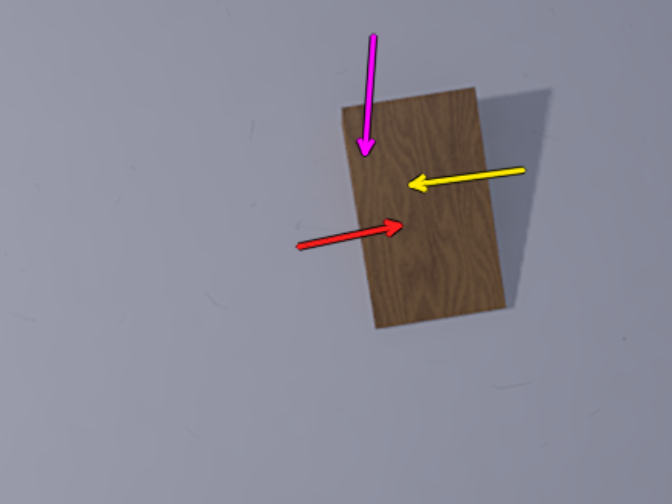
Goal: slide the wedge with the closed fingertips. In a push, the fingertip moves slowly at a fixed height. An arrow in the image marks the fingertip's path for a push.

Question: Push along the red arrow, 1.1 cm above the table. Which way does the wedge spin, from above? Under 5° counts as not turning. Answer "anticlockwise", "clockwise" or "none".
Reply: anticlockwise
